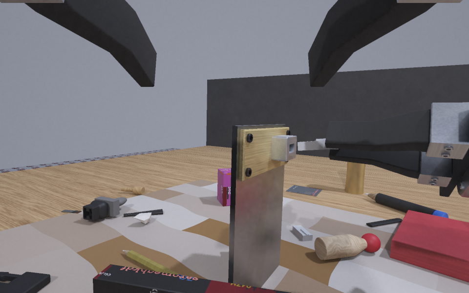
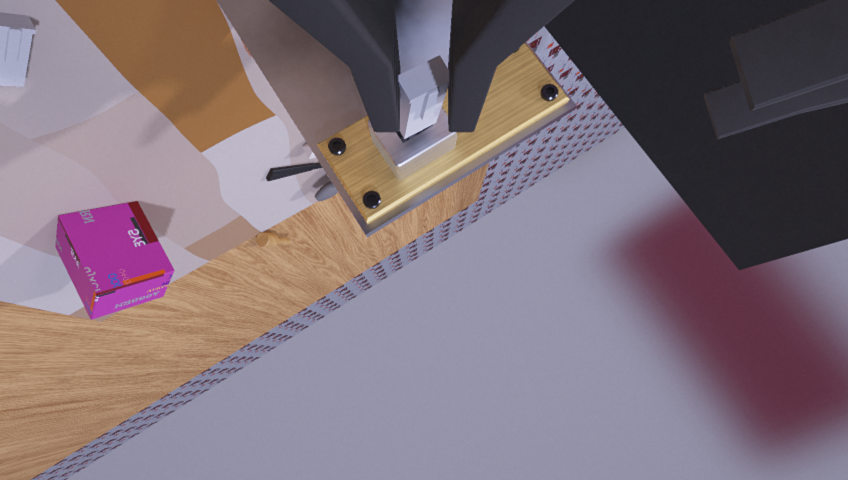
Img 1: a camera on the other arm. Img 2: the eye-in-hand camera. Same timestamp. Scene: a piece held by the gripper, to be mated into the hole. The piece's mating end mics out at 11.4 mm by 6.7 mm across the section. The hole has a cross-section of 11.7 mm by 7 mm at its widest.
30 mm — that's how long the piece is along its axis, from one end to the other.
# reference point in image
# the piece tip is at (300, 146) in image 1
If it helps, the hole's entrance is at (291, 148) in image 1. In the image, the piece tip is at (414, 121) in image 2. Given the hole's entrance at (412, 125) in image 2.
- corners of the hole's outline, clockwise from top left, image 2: (391, 126), (421, 108), (433, 125), (403, 143)
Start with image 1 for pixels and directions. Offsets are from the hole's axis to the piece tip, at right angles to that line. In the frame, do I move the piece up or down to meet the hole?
down
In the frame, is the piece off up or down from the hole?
up
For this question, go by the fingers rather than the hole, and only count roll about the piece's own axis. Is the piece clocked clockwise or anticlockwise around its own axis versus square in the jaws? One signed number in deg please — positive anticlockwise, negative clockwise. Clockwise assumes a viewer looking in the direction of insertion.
+30.1
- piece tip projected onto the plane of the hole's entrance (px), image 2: (415, 131)
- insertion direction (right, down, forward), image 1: [-0.86, -0.08, 0.51]
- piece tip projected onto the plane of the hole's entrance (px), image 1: (292, 145)
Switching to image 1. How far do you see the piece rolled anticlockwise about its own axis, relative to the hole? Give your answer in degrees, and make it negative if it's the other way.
-2.4
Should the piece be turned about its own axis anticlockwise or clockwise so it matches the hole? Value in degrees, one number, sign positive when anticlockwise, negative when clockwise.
+2.4
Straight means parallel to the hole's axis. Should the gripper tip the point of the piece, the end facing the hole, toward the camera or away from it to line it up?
Toward the camera
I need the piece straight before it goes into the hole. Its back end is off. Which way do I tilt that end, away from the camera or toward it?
Away from the camera.
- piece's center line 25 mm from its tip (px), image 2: (423, 85)
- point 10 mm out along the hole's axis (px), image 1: (304, 149)
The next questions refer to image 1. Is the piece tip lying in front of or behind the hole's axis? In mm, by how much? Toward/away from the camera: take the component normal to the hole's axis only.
behind, 0.1 mm
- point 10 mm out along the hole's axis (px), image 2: (411, 110)
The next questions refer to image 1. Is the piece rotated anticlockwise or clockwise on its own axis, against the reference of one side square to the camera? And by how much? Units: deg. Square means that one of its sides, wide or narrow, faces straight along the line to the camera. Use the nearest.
Hard to tell from this view: somewhere between 3.0 degrees clockwise and 30.0 degrees anticlockwise. I'd look again from closer, or from another side.
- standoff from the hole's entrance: 6.6 mm
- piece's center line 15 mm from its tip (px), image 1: (319, 145)
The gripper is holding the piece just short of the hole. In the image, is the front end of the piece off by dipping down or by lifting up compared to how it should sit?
down
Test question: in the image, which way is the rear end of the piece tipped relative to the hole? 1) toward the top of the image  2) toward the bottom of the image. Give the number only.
1
